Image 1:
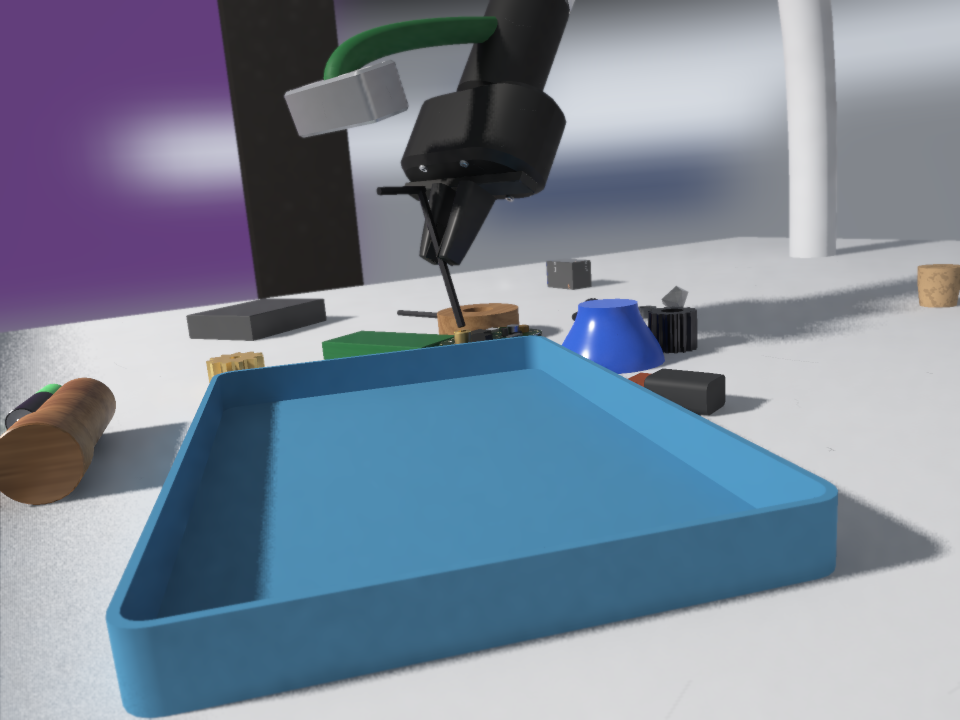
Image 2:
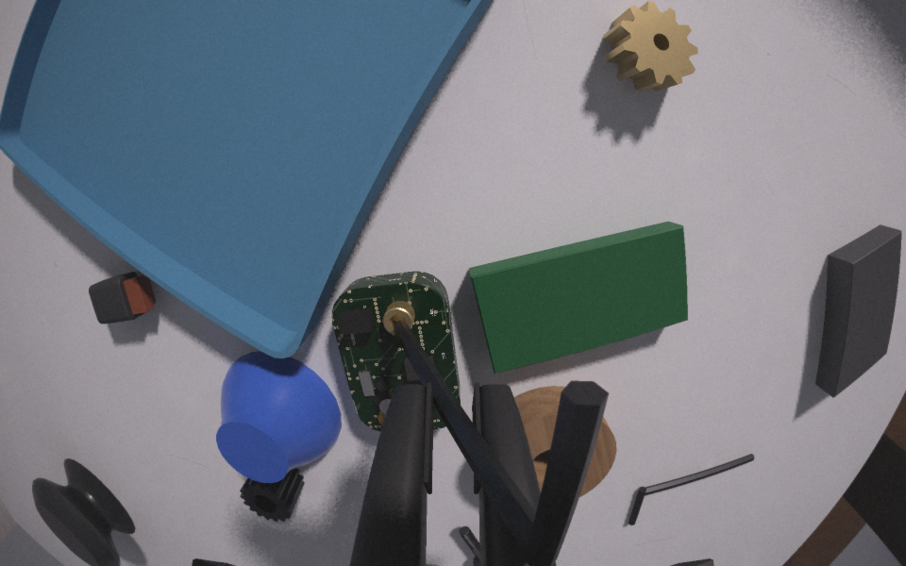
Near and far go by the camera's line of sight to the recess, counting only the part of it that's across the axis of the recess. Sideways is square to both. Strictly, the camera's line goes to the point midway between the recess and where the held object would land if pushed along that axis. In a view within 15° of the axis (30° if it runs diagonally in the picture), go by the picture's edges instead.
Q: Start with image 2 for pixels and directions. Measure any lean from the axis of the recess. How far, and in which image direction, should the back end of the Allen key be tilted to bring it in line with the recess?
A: 20° to the left
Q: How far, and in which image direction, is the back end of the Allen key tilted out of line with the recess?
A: 20° to the right
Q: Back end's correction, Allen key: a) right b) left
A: b
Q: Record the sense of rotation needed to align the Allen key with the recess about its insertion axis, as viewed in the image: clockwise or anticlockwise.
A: anticlockwise
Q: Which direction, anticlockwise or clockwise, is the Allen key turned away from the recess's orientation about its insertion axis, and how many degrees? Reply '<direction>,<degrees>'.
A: clockwise,7
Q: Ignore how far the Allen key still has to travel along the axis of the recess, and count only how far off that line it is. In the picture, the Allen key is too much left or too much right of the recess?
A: Too much right
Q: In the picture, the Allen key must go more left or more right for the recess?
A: More left
